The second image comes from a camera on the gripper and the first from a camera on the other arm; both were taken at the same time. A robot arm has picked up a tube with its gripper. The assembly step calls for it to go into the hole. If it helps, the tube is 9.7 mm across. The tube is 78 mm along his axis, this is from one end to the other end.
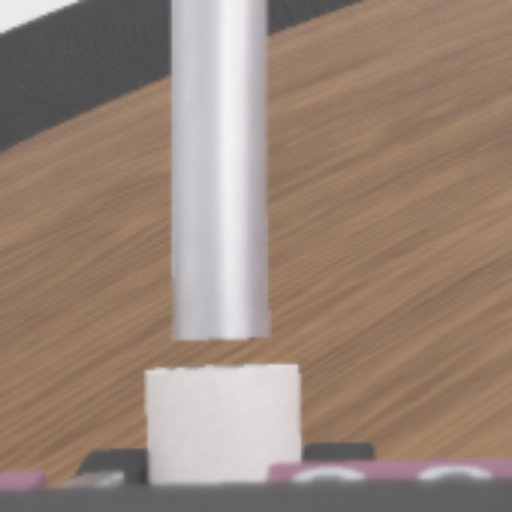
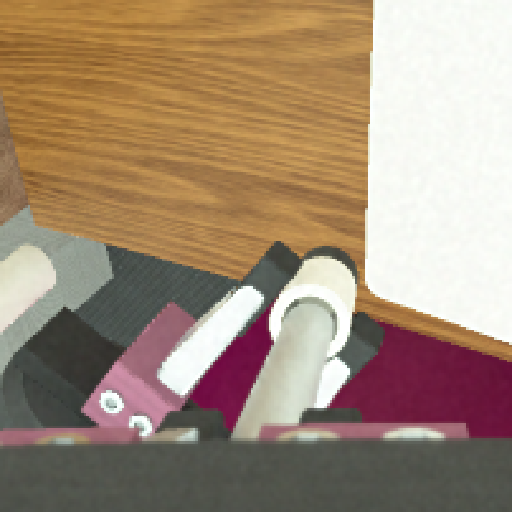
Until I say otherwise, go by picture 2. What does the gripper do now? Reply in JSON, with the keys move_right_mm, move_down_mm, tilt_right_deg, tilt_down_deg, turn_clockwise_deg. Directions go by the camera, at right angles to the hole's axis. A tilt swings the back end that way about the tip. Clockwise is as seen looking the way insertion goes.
{"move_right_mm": 0.0, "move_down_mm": -0.1, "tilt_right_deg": 0, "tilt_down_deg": 0, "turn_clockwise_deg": 0}
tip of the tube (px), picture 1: [221, 339]
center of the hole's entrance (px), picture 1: [222, 367]
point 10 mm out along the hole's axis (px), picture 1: [219, 268]
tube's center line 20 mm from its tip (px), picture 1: [218, 143]
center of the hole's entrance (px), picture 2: [309, 323]
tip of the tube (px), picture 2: [308, 327]
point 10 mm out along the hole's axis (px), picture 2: [305, 337]
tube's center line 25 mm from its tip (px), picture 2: [295, 365]
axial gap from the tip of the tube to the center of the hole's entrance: 2.9 mm
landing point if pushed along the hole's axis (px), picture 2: [309, 324]
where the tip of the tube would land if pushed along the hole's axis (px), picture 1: [222, 367]
